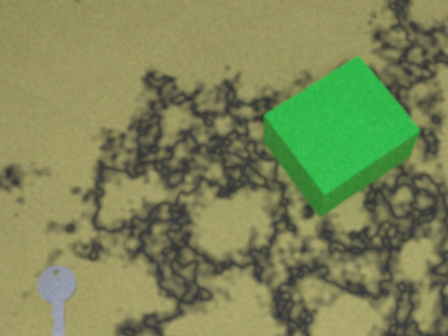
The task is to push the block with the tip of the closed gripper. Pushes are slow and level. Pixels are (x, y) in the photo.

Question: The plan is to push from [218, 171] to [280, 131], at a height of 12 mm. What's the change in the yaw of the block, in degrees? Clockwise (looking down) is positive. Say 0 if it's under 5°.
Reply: 14
